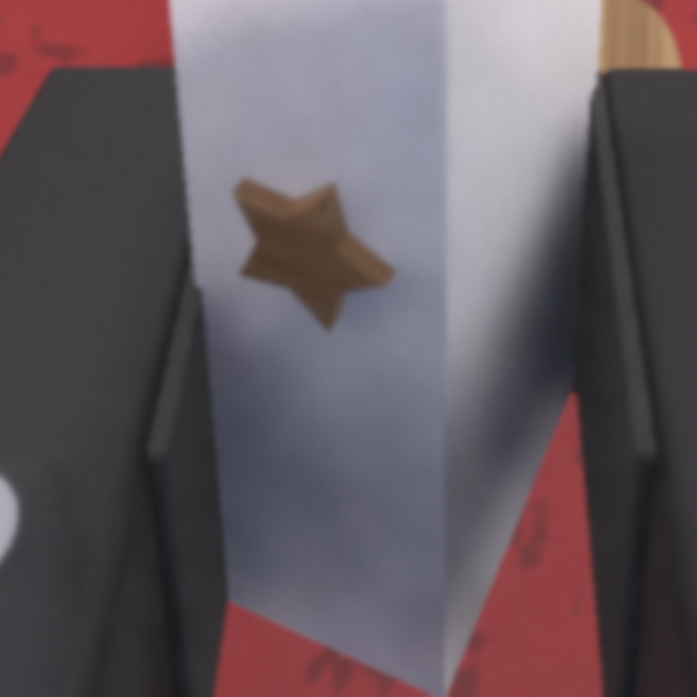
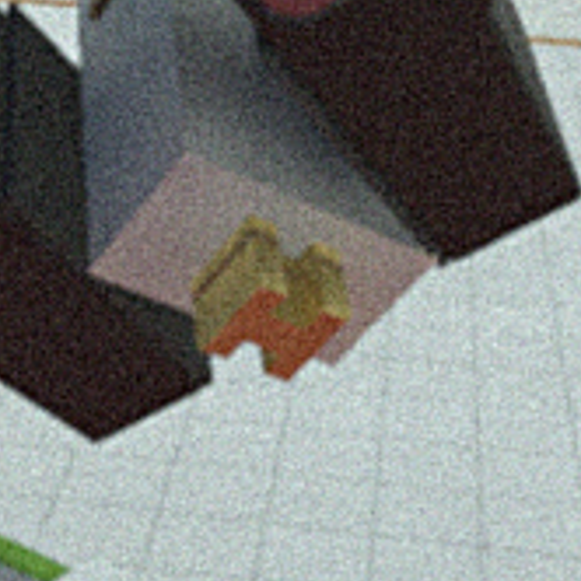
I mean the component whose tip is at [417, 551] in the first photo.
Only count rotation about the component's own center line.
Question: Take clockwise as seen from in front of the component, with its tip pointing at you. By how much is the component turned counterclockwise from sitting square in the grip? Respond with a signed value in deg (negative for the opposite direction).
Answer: +23

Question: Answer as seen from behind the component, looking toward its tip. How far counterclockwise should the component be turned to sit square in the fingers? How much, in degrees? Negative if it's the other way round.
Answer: +23

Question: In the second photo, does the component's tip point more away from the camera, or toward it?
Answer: toward
